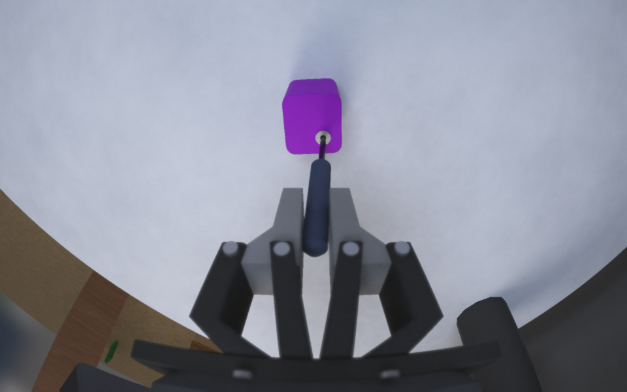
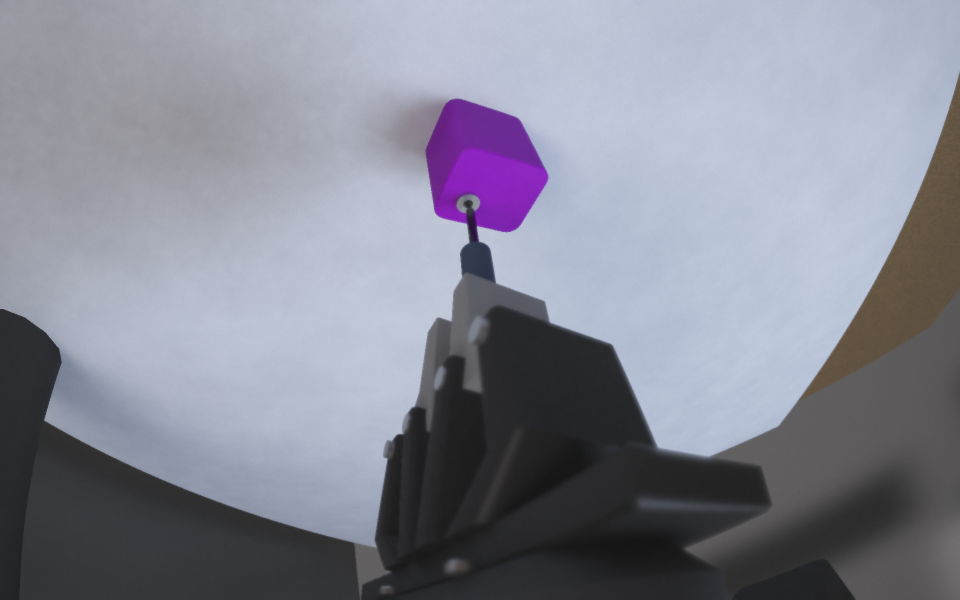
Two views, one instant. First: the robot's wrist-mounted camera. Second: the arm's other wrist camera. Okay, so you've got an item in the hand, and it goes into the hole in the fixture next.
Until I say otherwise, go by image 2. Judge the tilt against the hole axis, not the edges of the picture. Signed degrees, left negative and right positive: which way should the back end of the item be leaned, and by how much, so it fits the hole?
+3.8°
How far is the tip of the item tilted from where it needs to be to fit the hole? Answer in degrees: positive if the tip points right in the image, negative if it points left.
+3.8°
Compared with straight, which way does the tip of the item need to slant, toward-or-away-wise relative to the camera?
Toward the camera
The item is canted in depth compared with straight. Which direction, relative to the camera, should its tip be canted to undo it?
Toward the camera
